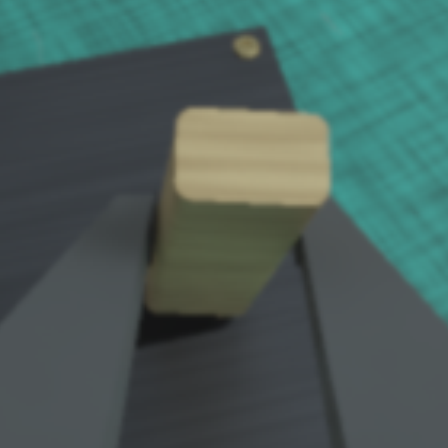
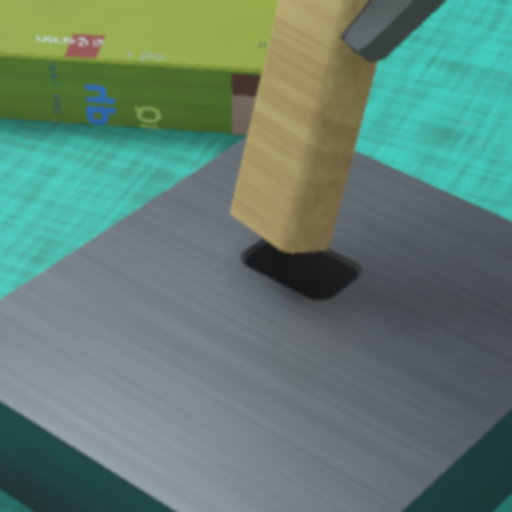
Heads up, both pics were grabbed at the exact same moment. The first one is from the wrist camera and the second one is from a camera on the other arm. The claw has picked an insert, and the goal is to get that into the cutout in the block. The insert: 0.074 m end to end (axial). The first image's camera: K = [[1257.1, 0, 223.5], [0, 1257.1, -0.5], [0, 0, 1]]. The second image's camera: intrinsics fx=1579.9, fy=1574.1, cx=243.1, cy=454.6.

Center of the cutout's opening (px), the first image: (171, 305)
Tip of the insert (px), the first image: (197, 281)
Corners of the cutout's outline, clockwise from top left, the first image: (112, 286), (215, 264), (232, 323), (125, 347)
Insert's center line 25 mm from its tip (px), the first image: (211, 249)
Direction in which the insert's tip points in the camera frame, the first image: [-0.10, 0.39, 0.91]
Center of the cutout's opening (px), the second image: (301, 264)
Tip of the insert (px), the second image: (279, 229)
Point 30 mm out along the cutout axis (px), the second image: (304, 110)
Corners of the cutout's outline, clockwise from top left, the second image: (239, 259), (281, 228), (364, 269), (321, 301)
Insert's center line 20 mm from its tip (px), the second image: (307, 116)
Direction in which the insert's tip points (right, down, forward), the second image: [-0.21, 0.85, 0.48]
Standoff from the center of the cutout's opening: 5.2 mm
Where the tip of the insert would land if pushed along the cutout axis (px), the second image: (279, 254)
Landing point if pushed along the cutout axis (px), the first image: (197, 297)
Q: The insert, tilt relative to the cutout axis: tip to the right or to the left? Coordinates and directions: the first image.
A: Left
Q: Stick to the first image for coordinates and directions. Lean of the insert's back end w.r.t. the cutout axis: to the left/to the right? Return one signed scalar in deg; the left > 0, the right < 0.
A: -4
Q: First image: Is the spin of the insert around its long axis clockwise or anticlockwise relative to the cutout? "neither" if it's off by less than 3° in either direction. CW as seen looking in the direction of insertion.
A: Clockwise
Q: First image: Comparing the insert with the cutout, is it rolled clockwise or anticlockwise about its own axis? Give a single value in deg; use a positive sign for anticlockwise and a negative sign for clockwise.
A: -15
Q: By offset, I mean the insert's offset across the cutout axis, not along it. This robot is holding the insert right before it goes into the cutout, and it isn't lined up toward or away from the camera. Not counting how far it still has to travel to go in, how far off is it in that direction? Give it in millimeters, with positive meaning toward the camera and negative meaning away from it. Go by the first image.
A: -1.5 mm
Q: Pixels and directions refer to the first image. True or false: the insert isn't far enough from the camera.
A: False
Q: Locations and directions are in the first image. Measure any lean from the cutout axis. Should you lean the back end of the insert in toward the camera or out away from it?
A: away
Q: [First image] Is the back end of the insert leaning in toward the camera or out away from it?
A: toward
